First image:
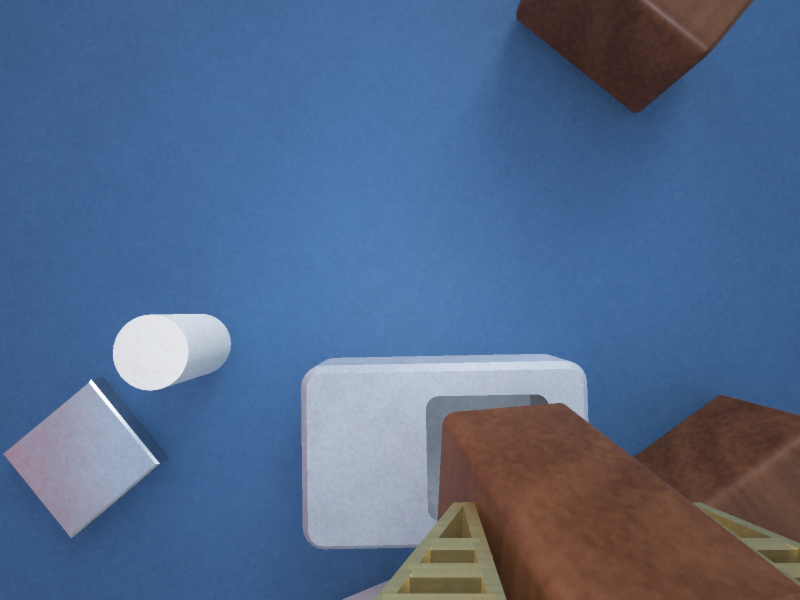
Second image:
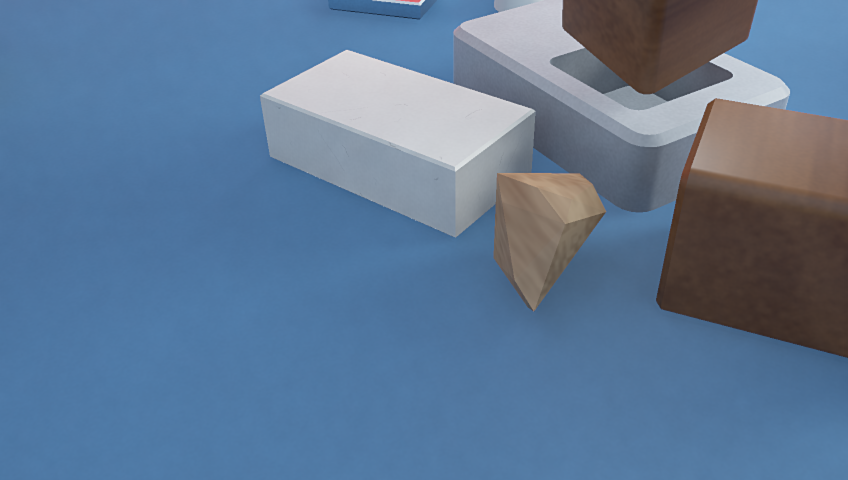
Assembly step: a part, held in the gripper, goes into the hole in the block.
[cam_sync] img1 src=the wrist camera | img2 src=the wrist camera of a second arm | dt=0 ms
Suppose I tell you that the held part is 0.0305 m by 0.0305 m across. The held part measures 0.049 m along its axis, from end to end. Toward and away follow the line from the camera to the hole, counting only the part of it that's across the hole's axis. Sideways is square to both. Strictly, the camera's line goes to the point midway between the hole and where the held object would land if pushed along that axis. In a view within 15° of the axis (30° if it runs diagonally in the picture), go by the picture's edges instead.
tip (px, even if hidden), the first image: (501, 465)
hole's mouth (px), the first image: (488, 457)
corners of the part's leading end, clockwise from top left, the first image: (446, 414), (561, 404), (549, 509), (440, 525)
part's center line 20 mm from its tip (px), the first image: (550, 532)
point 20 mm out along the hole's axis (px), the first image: (510, 495)
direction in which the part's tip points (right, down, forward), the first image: [-0.21, -0.21, 0.96]
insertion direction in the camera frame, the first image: [0.00, 0.03, 1.00]
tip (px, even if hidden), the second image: (652, 33)
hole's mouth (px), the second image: (639, 67)
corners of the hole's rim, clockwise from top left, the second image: (543, 60), (642, 30), (739, 75), (636, 113)
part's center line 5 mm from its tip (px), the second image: (654, 16)
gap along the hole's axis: 8 mm
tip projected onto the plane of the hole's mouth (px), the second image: (647, 68)
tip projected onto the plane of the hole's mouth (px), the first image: (492, 451)
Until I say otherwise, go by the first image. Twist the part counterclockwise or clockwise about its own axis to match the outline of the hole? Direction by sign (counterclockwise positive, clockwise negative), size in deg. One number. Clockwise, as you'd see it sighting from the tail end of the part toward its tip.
1
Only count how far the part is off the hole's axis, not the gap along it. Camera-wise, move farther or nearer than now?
Farther
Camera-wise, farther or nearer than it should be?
Nearer
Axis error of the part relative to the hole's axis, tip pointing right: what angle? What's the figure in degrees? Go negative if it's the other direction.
-3
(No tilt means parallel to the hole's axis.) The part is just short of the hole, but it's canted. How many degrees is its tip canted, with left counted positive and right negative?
+3°
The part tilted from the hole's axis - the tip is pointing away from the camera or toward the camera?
toward
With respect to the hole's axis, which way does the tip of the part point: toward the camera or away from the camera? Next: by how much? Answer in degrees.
18° toward
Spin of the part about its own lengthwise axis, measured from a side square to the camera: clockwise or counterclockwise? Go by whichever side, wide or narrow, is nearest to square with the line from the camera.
clockwise
